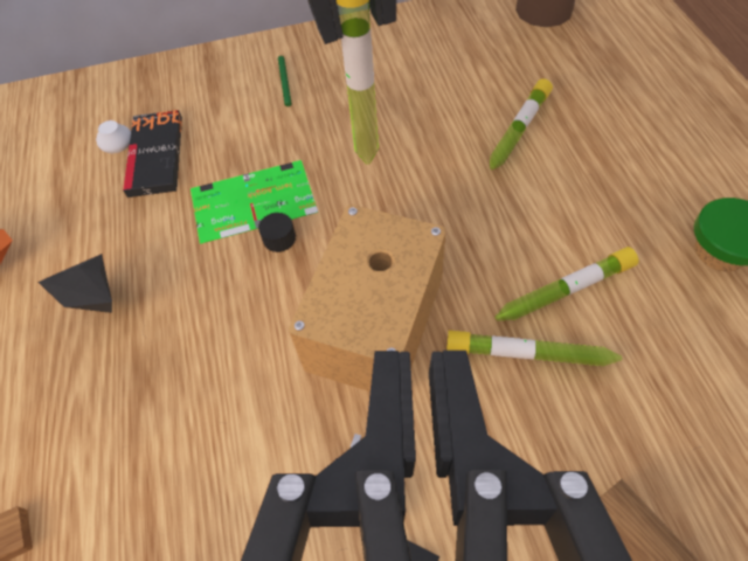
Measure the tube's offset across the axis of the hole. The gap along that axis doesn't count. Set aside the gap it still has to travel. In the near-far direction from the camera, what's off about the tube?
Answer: It's too far from the camera.
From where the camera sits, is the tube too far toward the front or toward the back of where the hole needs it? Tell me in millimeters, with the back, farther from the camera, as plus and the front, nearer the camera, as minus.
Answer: +11 mm
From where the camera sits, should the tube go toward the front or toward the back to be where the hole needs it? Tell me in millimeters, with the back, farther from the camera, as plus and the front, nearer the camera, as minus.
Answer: -11 mm
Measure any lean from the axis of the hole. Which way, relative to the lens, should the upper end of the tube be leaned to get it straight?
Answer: Away from the lens
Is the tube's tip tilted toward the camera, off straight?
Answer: No.
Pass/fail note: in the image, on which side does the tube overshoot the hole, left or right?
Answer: Left
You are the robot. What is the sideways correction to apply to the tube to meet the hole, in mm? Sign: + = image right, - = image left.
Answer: +2 mm
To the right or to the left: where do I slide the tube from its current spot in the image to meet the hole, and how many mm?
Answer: To the right, 2 mm
